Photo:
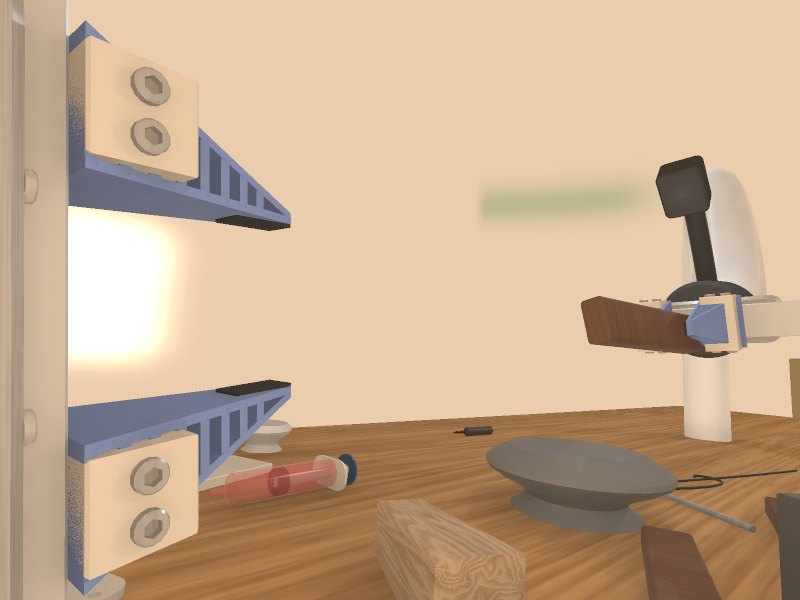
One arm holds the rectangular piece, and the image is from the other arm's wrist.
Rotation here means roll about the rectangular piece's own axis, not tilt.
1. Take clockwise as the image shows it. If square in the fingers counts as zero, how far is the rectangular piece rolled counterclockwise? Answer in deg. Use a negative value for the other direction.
10
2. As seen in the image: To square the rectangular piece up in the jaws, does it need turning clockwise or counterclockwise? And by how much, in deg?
10° clockwise
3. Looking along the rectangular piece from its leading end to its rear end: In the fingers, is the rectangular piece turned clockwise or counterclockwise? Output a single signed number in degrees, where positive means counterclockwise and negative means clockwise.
10
